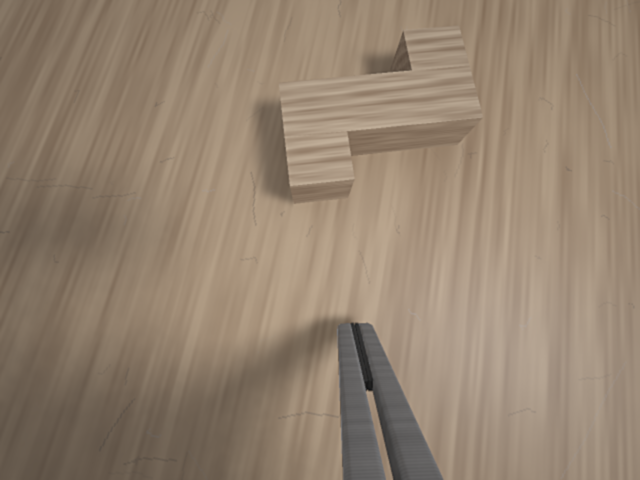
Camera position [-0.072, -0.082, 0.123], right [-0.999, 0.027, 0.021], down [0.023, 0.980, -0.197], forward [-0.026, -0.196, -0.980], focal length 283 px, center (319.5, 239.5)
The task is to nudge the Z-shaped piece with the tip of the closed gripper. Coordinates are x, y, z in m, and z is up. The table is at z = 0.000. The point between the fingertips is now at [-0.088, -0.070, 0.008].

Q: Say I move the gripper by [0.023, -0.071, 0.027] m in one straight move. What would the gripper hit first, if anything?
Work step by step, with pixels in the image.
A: Path of the gripper's tip: [354, 327] to [288, 125]
Height above the table: 0.008 m to 0.035 m
Nothing is in the way.
Answer: Nothing

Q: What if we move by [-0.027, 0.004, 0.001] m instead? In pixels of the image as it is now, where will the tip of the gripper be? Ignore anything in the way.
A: [423, 335]
